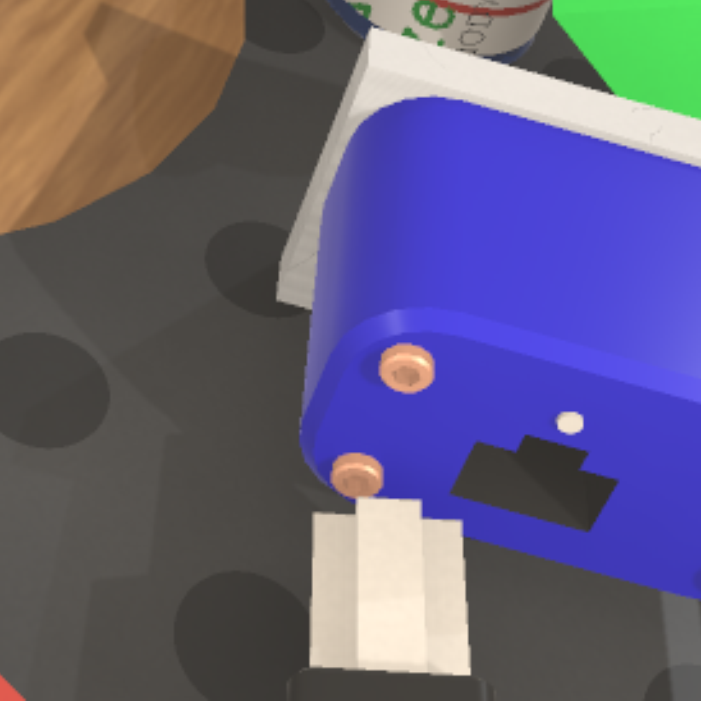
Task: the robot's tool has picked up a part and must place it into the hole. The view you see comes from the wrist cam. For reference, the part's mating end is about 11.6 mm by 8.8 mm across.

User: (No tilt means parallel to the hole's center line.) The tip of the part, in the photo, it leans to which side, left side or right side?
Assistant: left

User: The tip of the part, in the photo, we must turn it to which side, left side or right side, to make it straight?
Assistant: right

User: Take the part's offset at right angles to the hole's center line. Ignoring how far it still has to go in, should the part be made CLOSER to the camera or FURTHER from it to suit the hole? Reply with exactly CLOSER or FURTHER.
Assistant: CLOSER

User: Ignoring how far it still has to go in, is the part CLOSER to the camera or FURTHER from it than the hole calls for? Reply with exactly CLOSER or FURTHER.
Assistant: FURTHER

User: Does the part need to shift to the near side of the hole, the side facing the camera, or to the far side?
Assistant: near

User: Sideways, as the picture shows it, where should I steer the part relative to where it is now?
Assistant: Further right

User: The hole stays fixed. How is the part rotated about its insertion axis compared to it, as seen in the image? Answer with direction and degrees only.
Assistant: counterclockwise 15 degrees

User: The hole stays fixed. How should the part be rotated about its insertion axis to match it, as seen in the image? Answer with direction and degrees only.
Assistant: clockwise 15 degrees

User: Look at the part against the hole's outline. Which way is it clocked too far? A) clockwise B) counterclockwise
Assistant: B
